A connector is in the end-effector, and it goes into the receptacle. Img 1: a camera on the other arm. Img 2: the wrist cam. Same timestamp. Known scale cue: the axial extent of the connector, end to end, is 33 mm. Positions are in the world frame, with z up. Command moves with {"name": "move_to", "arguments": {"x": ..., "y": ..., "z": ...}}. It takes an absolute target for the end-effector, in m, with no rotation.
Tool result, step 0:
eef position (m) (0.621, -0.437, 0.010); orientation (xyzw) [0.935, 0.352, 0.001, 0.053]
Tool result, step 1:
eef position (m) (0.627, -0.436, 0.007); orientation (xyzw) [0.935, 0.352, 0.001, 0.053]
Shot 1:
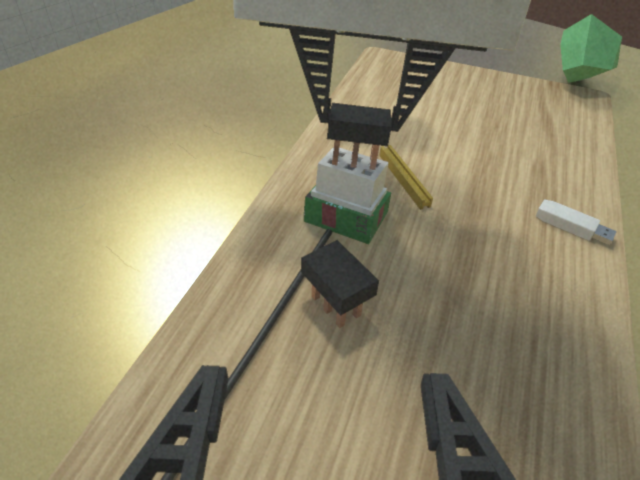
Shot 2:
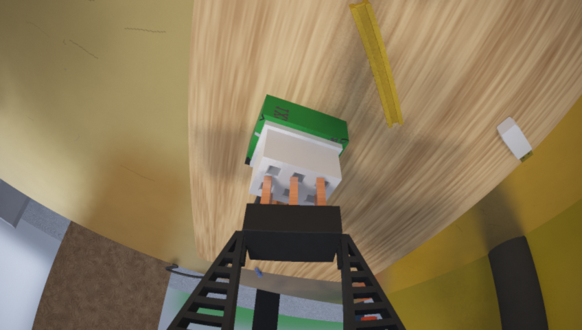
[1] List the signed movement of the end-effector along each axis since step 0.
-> (0.006, 0.001, -0.003)
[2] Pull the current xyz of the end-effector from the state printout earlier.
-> (0.627, -0.436, 0.007)
